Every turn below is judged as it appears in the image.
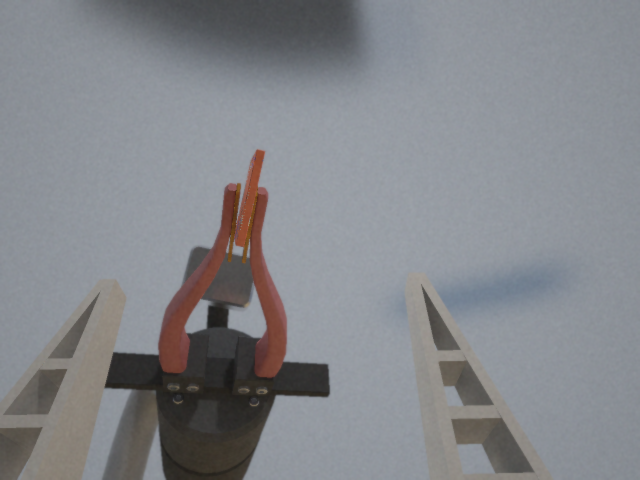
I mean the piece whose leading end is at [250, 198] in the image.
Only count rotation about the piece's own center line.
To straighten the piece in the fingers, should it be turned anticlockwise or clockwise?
anticlockwise

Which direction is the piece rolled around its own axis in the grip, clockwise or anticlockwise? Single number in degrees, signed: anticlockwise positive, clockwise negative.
-6.1
